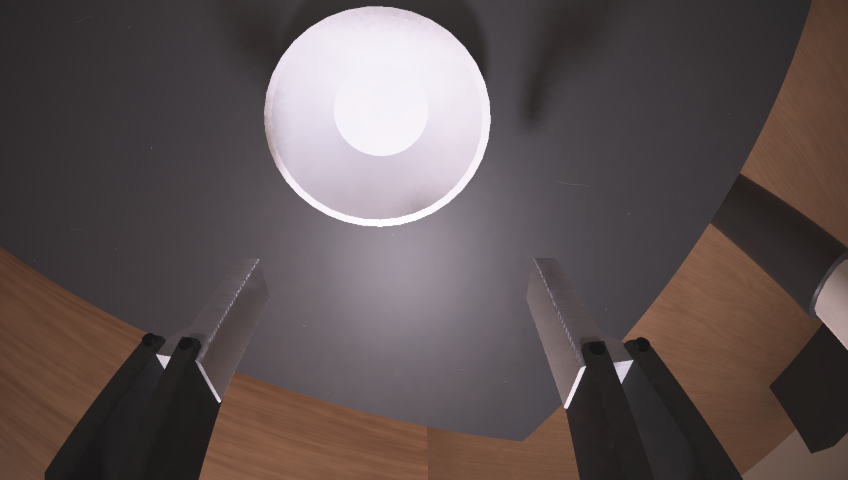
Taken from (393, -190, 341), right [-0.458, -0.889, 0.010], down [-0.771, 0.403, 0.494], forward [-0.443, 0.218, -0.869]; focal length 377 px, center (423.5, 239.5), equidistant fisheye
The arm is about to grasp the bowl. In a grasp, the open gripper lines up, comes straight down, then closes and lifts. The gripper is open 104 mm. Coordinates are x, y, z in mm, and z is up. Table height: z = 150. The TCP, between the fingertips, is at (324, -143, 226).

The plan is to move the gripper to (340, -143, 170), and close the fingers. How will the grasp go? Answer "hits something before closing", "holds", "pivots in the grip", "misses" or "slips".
slips
